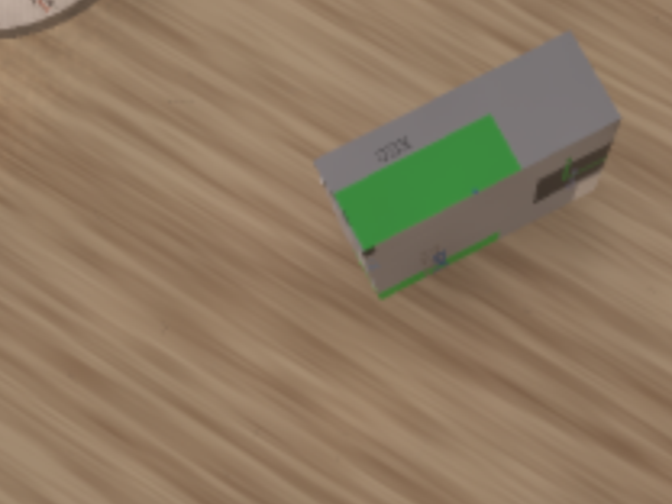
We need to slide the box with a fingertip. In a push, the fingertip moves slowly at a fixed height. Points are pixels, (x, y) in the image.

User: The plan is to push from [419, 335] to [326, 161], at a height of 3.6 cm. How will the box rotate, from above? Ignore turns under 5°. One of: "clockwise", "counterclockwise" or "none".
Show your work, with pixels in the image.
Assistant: In the image, it goes mostly up.
The center of mass is at [467, 176]. Projected to the push's height, it's at [467, 155].
The push's line passes left of the center of mass.
Pushing up, left of the center of mass, turns it clockwise.
Answer: clockwise
